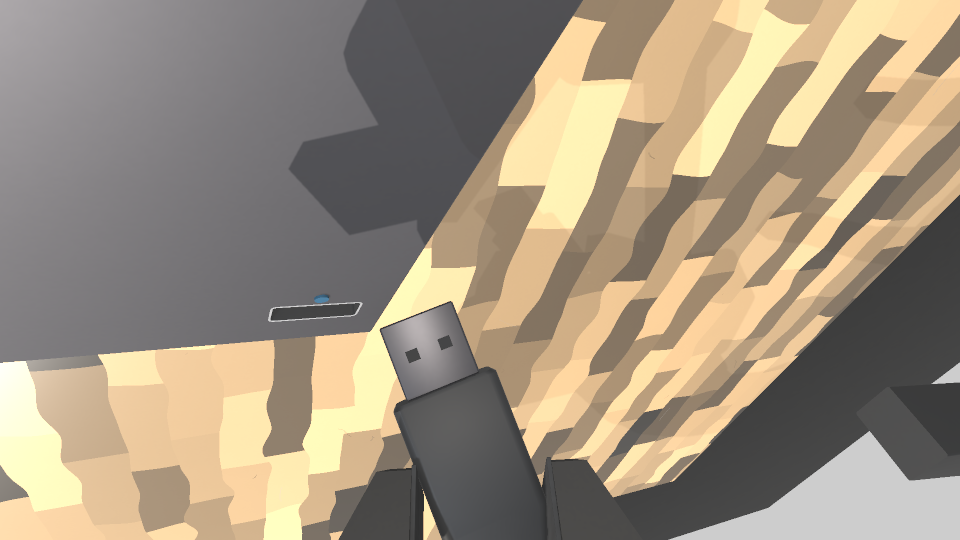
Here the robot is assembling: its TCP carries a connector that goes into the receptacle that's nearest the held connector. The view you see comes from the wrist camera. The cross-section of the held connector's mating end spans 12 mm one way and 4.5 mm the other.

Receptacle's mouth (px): [315, 311]
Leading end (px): [415, 314]
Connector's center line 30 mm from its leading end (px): [485, 494]
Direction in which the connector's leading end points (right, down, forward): [-0.37, -0.93, 0.04]
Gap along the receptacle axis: 1.7 mm
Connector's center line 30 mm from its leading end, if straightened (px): [454, 515]
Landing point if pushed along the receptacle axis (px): [413, 304]
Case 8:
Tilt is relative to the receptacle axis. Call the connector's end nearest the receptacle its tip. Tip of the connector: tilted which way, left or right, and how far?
12° to the left
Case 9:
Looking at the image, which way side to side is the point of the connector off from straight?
Left
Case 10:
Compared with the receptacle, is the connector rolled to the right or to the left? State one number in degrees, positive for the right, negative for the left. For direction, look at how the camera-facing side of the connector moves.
-21
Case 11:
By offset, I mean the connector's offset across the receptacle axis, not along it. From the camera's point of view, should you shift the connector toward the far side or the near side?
The near side
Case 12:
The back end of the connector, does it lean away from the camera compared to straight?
Yes
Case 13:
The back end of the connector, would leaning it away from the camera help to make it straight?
No
